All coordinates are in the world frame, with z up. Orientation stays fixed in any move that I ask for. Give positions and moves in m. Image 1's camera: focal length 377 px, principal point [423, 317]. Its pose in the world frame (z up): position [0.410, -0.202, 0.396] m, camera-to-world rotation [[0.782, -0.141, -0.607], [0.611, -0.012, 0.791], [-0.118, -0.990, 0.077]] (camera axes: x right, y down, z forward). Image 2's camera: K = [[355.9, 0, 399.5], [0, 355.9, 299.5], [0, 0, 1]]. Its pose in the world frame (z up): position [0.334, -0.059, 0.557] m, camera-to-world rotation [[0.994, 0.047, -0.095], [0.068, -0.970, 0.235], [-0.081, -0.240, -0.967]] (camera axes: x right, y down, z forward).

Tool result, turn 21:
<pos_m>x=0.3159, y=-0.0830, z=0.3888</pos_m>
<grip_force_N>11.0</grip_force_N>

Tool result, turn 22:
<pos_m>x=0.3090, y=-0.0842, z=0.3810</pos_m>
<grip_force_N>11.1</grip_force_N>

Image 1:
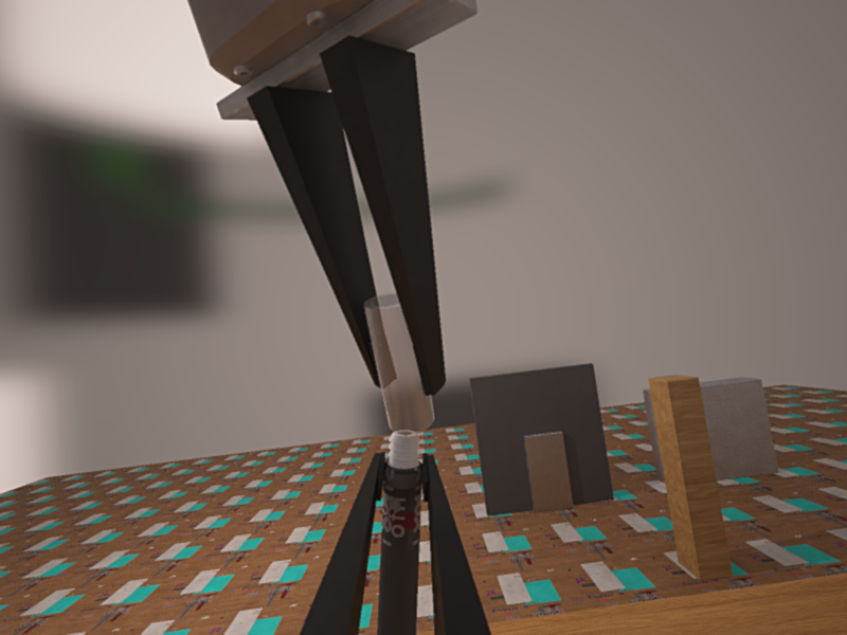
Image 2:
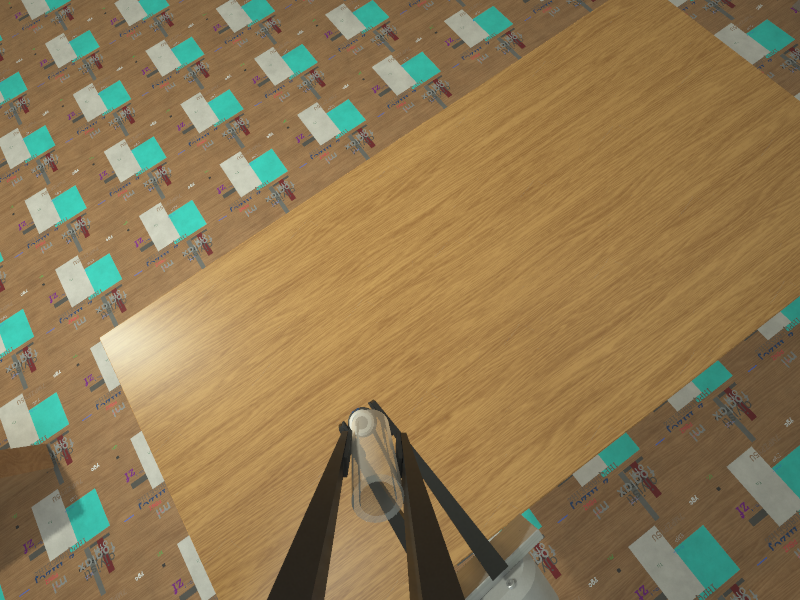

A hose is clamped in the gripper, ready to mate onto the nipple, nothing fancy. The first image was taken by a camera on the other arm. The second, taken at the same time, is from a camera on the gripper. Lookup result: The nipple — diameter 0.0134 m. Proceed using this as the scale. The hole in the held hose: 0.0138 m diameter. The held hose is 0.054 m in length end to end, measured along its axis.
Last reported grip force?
11.1 N
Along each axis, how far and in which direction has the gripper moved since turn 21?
x=-0.0069, y=-0.0012, z=-0.0078
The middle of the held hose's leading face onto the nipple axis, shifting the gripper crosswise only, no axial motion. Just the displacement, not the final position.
x=-0.0047, y=0.0016, z=0.0006
